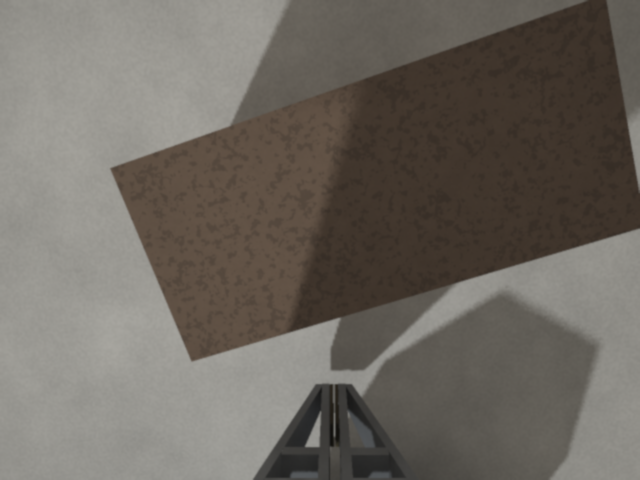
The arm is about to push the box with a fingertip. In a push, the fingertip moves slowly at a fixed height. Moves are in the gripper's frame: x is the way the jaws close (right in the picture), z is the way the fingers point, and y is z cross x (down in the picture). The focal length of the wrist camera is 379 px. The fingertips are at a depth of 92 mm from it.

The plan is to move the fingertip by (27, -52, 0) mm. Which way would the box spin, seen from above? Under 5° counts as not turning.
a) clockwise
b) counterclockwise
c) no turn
b

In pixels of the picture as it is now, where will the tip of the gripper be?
(455, 175)

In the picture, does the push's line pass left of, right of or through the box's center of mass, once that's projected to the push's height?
Right of it

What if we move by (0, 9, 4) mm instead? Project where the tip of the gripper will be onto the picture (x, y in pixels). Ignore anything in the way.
(334, 415)
